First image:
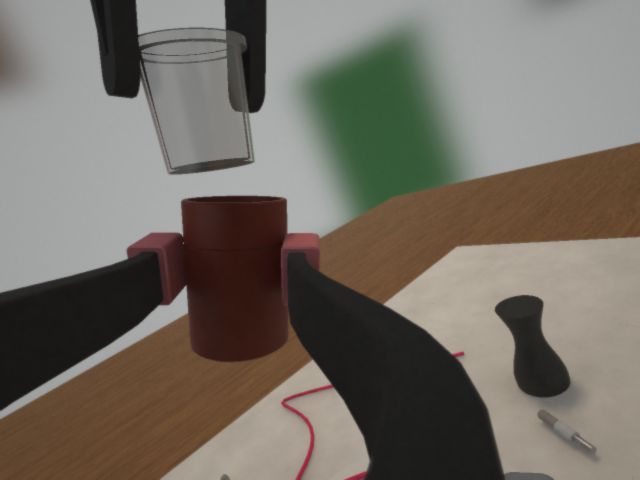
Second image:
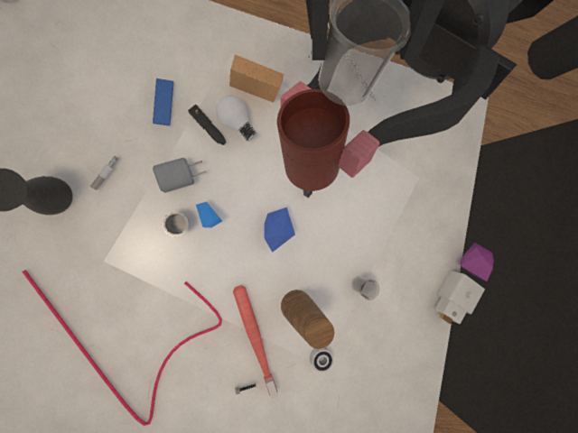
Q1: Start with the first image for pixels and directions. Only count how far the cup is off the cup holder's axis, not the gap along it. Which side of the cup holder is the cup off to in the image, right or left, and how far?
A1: Left, 6.1 mm
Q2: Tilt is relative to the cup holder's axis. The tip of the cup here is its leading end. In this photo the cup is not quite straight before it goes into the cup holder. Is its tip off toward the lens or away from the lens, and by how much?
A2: Away from the lens, 5°
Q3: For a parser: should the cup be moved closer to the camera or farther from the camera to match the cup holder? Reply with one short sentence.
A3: It should be moved farther from the camera.
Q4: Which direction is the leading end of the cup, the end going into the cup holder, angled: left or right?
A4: right
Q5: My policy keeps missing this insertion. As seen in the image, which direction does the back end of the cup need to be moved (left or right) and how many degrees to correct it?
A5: Right, 8 degrees
